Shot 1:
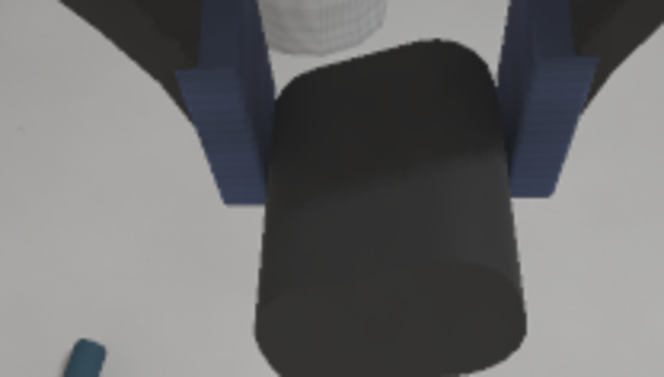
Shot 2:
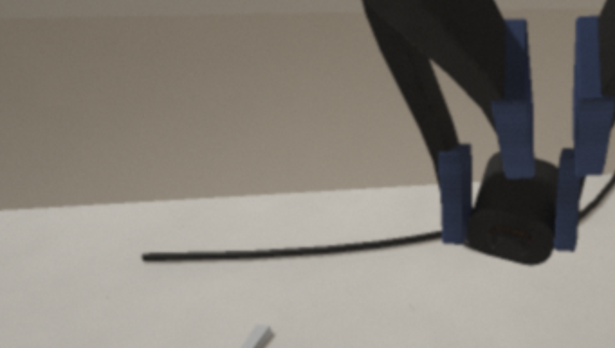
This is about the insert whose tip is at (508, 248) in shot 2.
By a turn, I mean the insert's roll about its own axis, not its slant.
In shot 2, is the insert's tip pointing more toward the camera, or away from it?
toward
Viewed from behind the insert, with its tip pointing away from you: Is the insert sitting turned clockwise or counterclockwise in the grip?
counterclockwise
